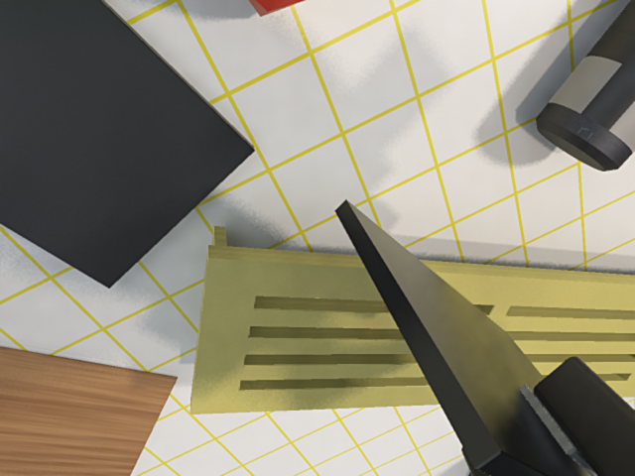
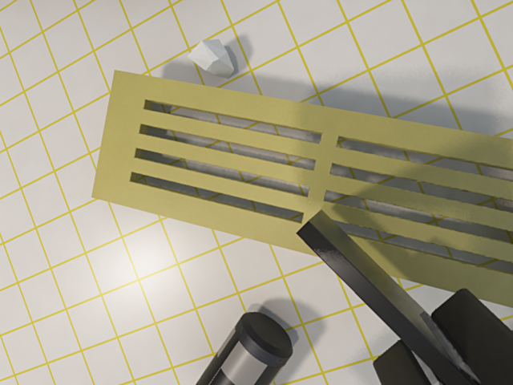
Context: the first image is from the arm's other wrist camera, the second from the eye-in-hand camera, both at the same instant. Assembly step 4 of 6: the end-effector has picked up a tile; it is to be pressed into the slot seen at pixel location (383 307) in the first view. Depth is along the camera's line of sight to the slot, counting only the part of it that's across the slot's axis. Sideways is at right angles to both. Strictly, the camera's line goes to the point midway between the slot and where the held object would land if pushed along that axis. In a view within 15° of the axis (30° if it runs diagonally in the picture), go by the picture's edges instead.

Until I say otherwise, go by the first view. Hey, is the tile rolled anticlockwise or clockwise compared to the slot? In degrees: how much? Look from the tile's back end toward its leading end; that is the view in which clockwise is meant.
clockwise, 32°
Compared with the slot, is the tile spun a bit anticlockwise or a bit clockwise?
clockwise
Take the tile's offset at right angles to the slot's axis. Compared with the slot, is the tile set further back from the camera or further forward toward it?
Further forward
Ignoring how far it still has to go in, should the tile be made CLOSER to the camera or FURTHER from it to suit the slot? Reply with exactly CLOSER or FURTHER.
FURTHER
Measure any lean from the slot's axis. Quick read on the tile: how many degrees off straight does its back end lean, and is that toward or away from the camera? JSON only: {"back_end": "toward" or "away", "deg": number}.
{"back_end": "away", "deg": 2}
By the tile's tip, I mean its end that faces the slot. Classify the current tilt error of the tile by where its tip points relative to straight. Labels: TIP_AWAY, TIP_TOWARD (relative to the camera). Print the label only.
TIP_TOWARD
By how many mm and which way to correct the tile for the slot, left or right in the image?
14 mm left
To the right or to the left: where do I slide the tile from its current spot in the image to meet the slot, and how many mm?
To the left, 14 mm
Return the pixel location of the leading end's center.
[434, 281]
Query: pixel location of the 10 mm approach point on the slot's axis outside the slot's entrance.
[398, 333]
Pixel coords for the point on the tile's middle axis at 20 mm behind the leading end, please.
[478, 341]
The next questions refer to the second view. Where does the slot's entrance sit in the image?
[422, 247]
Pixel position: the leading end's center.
[396, 289]
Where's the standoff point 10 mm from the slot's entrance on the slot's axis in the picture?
[430, 252]
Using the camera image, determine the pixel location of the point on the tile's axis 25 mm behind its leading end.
[413, 316]
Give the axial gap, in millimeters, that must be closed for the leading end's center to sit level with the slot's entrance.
7 mm
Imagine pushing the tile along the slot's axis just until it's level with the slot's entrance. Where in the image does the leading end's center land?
[392, 283]
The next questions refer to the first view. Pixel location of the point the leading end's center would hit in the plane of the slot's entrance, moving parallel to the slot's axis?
[421, 264]
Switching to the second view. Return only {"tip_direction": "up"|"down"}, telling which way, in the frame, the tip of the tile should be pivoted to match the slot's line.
{"tip_direction": "up"}
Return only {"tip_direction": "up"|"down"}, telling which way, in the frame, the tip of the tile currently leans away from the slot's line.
{"tip_direction": "down"}
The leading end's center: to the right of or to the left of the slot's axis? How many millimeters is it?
left, 9 mm
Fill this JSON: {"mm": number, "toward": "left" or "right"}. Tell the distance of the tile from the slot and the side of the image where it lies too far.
{"mm": 9, "toward": "left"}
